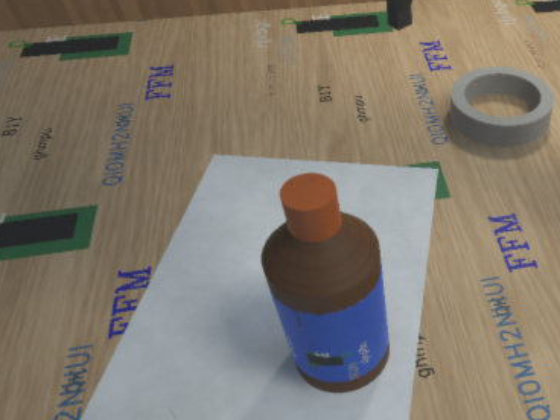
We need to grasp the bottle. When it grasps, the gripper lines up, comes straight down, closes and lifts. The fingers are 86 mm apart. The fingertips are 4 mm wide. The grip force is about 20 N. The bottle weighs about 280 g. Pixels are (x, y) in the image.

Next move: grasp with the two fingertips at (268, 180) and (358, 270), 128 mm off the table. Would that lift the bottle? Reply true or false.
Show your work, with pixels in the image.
Way in: clear.
The fingers overlap it by 21 mm from their tips.
Width at the pads: 27 mm
Once gripped, the pads press on it head-on.
Weight: about 280 g
Center of mass: (331, 298), 2 mm horizontally from the middle of where it's gripped
The pads can hold that.
Answer: true
